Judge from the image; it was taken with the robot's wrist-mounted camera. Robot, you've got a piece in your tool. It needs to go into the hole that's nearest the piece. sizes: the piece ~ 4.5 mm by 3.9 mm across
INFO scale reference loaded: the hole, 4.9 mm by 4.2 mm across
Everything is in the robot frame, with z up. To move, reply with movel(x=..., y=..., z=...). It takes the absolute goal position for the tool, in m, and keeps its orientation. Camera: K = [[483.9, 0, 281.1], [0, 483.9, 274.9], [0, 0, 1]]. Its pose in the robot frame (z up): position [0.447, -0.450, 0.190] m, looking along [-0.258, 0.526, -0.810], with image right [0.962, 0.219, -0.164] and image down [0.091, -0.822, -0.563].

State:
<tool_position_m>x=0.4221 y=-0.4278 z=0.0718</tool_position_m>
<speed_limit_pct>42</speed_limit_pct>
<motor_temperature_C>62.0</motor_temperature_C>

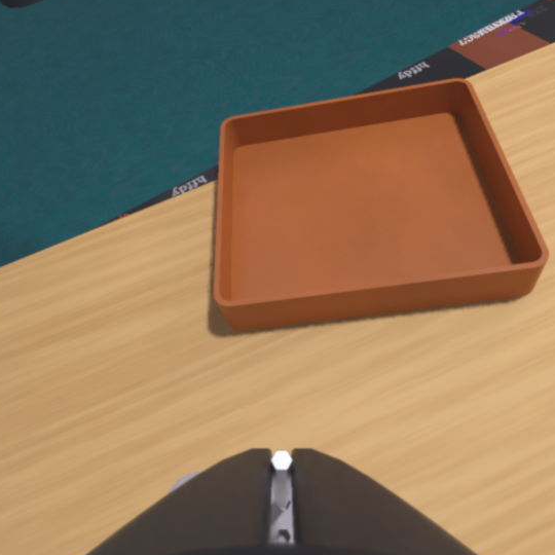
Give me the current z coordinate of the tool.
0.0718

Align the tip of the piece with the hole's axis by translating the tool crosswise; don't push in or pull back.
movel(x=0.4221, y=-0.4278, z=0.0718)

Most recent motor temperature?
62.0 C
